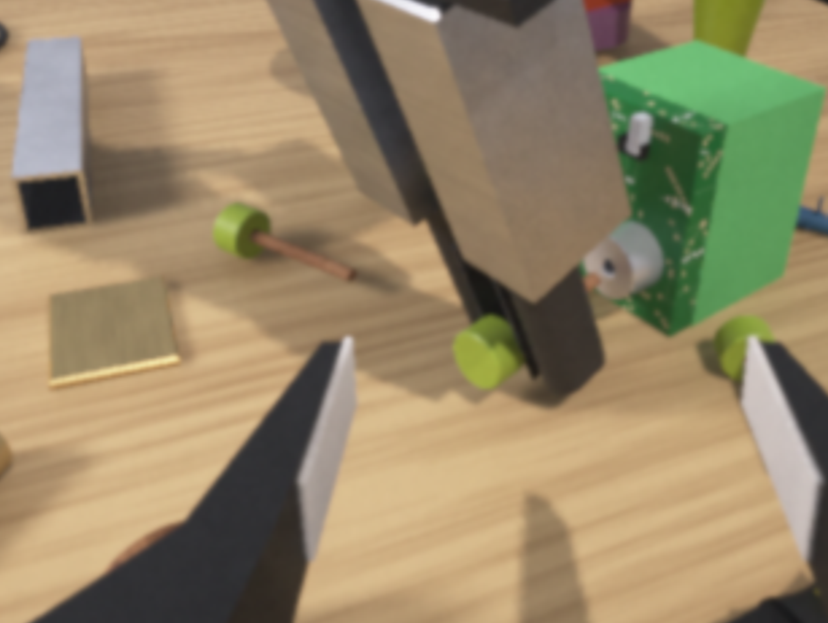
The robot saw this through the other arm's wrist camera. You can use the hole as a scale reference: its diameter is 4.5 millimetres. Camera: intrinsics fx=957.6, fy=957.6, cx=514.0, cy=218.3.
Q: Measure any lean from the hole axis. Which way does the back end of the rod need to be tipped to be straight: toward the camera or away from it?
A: The back end needs to be tipped away from the camera.

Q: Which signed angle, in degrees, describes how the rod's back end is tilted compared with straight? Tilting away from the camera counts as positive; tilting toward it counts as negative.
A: -4°

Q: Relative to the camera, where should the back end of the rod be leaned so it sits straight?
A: Away from the camera

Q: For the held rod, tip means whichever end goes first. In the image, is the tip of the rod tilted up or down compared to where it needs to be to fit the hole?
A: up

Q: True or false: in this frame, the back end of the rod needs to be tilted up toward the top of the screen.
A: True

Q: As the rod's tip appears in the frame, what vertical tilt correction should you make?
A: Tip tilted down

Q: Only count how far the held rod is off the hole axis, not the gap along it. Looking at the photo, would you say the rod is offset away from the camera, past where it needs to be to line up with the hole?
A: Yes

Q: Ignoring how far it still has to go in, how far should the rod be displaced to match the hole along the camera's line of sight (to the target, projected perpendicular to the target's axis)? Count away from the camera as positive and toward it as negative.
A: -2.0 mm

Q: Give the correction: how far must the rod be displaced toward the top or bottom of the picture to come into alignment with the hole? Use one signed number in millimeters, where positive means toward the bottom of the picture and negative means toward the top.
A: -1.3 mm
